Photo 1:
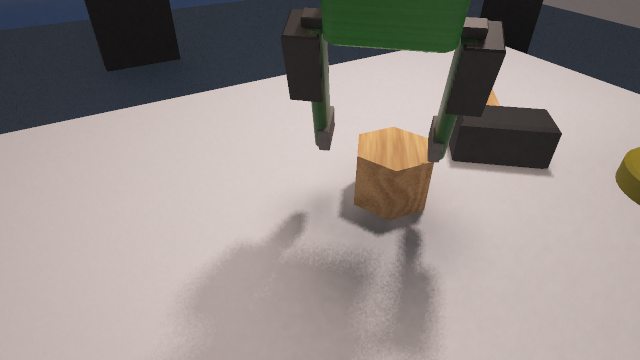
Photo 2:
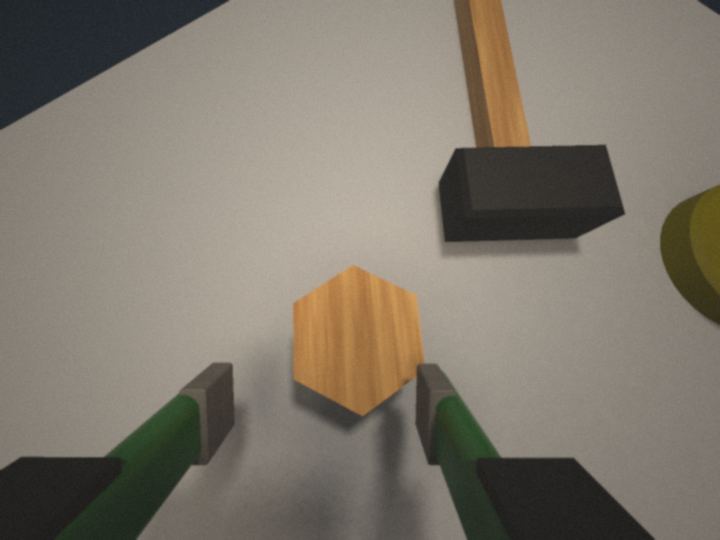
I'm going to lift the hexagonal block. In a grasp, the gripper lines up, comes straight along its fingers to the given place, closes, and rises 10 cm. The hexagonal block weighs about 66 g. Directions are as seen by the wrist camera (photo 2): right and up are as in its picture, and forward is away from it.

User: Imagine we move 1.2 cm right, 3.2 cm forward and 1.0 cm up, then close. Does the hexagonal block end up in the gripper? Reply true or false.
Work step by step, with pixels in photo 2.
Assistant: Open fingertips: (290, 343) and (429, 344)
Their height above the table: 3.1 cm
Way in: clear.
The fingers overlap it by 1.8 cm from their tips.
Width at the pads: 5.4 cm
Once gripped, the pads press on it head-on.
Weight: about 66 g
Center of mass: (357, 337)
The pads can hold that.
Answer: true

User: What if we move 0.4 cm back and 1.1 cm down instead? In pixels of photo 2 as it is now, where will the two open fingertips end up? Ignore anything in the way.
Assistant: (228, 433) and (418, 433)

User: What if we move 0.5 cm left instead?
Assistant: (219, 394) and (400, 394)

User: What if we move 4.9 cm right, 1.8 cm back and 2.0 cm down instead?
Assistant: (374, 487) and (592, 487)

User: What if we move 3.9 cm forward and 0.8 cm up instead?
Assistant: (268, 343) and (400, 344)
